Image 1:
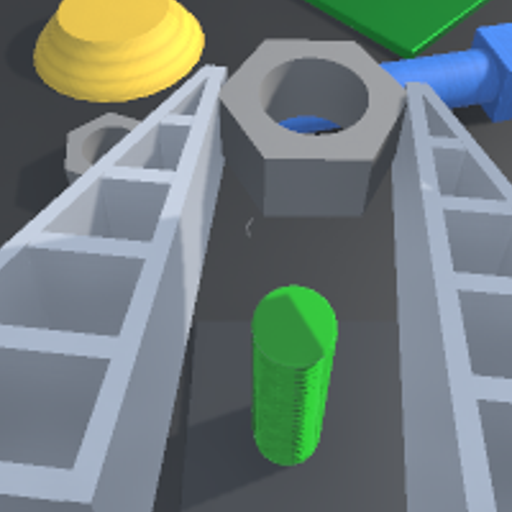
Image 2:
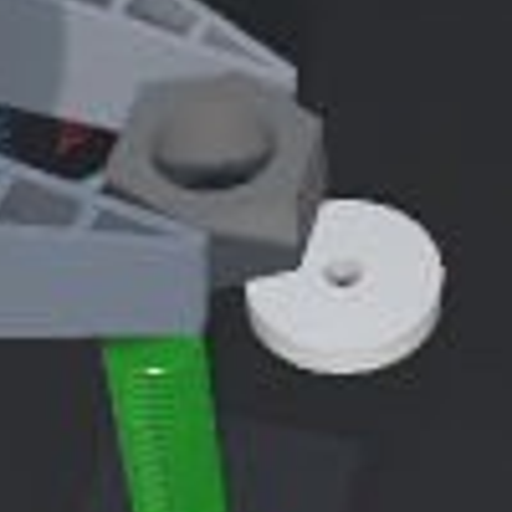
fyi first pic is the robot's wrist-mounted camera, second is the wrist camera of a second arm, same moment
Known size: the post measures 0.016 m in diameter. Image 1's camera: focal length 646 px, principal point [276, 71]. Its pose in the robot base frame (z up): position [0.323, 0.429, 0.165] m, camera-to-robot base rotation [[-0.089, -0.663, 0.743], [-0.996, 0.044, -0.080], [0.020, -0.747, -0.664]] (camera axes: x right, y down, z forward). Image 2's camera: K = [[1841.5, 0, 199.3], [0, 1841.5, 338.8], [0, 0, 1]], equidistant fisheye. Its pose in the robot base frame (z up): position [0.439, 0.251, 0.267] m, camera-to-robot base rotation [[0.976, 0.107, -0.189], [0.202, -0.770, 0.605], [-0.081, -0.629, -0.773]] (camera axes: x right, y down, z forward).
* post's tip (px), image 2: [151, 332]
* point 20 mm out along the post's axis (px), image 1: [299, 262]

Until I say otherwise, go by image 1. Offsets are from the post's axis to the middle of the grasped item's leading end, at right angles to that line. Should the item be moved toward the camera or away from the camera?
toward the camera

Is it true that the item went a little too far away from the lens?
Yes
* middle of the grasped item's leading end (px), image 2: [222, 216]
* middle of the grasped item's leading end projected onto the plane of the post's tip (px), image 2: [236, 356]
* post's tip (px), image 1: [294, 323]
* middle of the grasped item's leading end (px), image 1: [308, 152]
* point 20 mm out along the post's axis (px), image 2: [137, 244]
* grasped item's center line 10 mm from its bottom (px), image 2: [215, 165]
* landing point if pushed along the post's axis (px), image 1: [300, 255]
